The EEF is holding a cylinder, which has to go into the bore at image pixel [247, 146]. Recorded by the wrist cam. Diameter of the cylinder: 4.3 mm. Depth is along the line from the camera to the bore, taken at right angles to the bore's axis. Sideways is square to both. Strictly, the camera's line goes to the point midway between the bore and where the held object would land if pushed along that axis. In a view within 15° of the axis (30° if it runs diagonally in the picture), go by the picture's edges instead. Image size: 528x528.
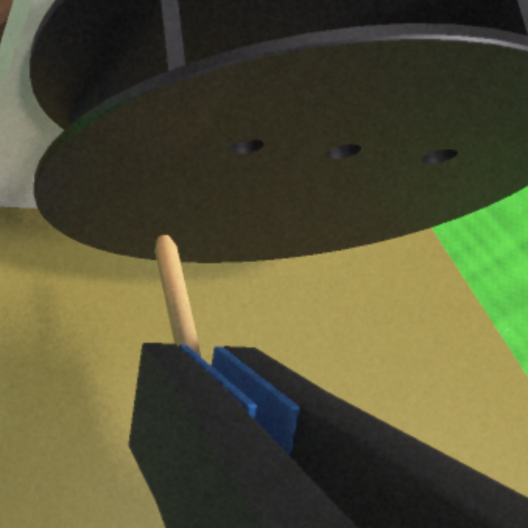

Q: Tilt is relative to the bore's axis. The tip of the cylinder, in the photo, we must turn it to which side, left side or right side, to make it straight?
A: right
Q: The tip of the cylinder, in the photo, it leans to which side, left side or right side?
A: left
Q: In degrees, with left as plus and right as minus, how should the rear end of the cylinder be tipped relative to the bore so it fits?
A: +6°
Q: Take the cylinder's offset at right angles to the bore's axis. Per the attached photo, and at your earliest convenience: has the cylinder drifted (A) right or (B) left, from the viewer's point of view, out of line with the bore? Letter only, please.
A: B
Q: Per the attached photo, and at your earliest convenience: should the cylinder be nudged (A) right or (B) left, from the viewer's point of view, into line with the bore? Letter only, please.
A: A
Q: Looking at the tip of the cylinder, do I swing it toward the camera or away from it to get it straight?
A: Toward
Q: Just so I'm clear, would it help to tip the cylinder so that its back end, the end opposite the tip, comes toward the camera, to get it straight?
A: No
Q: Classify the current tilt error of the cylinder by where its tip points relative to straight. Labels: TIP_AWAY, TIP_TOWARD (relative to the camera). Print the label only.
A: TIP_AWAY
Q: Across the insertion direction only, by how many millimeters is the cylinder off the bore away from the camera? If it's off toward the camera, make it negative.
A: +14 mm
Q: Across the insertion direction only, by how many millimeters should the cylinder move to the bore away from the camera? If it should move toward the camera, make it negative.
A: -14 mm
